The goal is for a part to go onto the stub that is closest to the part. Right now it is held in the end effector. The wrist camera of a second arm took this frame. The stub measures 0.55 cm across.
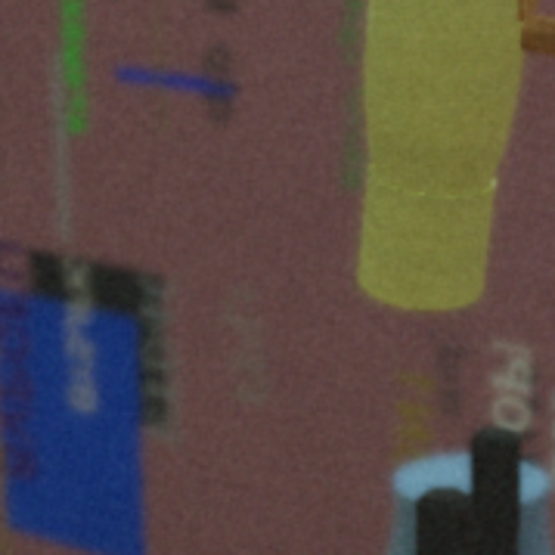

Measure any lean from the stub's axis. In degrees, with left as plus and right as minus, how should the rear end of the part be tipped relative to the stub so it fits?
+5.4°
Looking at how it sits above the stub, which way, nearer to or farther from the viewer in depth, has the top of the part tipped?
Toward the viewer
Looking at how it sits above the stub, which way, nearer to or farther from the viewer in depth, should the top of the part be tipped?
Away from the viewer
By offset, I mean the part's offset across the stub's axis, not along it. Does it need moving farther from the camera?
Yes.
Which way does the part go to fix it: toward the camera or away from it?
Away from the camera, 2.0 mm.
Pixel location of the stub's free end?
(445, 493)
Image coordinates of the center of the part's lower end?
(419, 287)
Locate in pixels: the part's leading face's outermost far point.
(421, 264)
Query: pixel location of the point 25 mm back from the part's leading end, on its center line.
(448, 20)
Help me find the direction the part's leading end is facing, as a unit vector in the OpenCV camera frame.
[-0.12, 0.89, 0.43]
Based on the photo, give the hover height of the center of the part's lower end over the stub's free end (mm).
20.8 mm
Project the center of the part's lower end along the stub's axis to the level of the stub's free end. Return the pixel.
(418, 500)
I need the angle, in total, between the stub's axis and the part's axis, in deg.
9.6 deg
